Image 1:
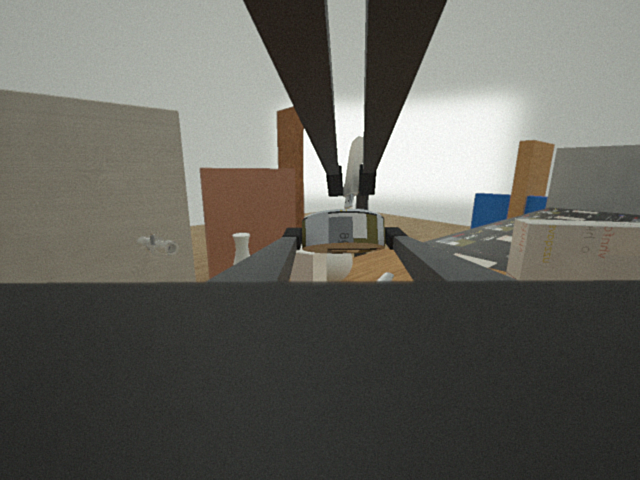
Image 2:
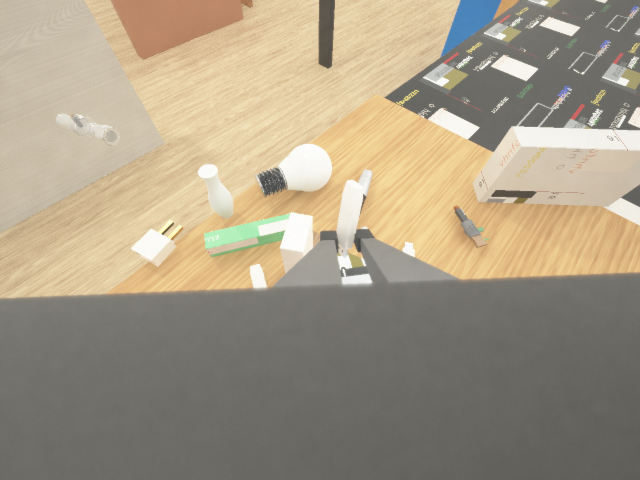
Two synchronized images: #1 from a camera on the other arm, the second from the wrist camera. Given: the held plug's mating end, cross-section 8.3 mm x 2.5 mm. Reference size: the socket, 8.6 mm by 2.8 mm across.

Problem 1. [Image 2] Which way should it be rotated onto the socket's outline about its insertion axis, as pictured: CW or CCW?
CW
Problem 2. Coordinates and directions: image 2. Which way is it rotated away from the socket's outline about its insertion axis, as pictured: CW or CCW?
CCW
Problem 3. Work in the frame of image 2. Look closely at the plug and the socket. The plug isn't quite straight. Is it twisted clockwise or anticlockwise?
anticlockwise
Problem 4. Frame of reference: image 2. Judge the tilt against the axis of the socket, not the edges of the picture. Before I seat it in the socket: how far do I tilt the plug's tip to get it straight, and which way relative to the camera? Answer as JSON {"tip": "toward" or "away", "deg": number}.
{"tip": "away", "deg": 2}
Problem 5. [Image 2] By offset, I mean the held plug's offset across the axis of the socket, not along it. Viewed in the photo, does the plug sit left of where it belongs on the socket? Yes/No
Yes
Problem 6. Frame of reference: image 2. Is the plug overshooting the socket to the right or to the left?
left
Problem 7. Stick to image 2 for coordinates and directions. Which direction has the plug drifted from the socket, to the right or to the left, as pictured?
It has drifted to the left.
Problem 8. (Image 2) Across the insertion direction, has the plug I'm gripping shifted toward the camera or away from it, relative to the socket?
It has shifted away from the camera.
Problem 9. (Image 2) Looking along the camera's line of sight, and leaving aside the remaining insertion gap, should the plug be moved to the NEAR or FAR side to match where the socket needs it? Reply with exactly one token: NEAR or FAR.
NEAR
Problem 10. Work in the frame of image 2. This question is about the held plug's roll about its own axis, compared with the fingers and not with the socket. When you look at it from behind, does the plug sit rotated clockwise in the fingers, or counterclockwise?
counterclockwise
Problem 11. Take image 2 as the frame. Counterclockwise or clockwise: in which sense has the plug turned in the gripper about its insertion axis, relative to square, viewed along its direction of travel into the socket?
Counterclockwise
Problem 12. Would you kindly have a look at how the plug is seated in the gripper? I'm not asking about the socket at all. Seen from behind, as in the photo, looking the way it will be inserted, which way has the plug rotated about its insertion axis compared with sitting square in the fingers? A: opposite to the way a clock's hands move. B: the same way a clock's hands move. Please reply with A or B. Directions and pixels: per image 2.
A
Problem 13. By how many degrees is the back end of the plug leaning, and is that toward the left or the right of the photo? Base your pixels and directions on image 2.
9°, toward the right.
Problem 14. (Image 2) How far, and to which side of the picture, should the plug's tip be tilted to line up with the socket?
9° to the right
